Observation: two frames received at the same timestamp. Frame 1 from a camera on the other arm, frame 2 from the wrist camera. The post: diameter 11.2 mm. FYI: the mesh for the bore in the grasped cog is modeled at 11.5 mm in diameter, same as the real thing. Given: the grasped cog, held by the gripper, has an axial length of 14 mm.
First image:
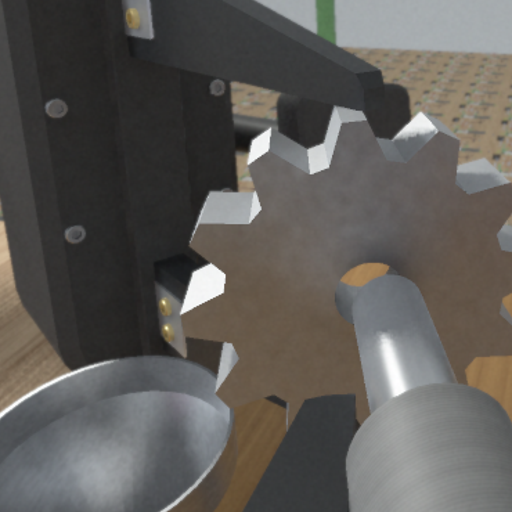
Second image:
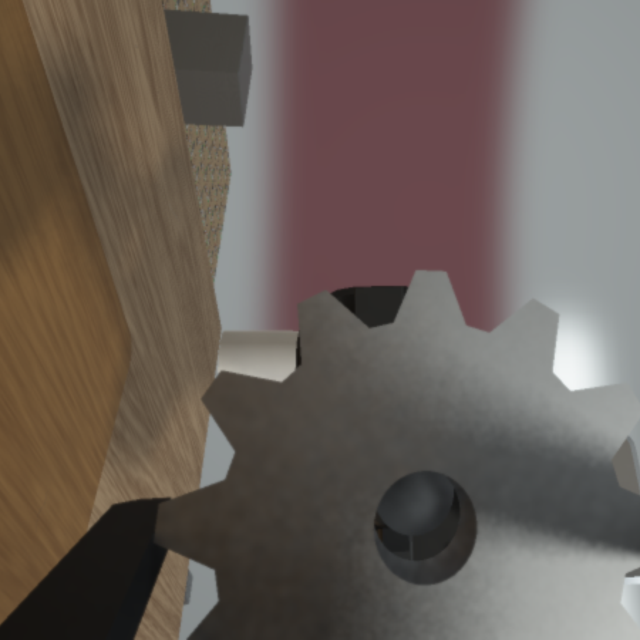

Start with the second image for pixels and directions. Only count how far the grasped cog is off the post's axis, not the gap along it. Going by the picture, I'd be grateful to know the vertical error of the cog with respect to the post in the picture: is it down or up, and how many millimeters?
Down, 2.2 mm
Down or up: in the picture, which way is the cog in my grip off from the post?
down
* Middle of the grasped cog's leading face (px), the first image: [370, 295]
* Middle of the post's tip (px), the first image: [387, 307]
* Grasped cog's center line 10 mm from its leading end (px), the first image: [363, 267]
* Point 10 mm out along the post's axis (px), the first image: [379, 278]
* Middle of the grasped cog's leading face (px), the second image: [416, 511]
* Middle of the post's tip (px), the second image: [413, 491]
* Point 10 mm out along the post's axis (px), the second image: [419, 497]
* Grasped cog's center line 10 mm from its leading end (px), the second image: [422, 521]
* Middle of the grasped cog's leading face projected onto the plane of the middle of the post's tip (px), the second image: [414, 508]
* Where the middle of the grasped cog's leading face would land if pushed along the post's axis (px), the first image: [374, 309]
